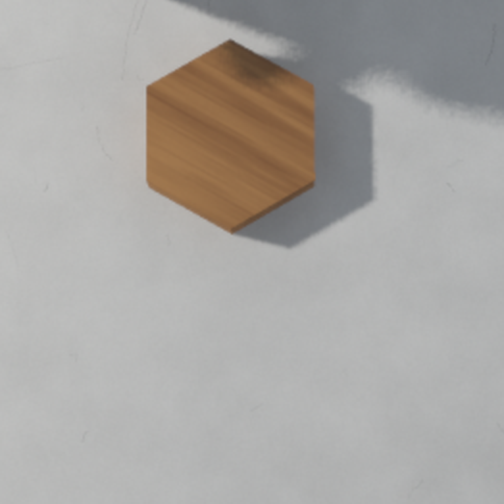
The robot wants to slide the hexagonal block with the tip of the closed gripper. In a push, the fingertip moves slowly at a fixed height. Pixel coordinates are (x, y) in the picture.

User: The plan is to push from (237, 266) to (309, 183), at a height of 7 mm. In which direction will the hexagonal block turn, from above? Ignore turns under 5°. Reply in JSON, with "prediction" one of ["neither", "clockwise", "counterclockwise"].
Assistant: {"prediction": "counterclockwise"}
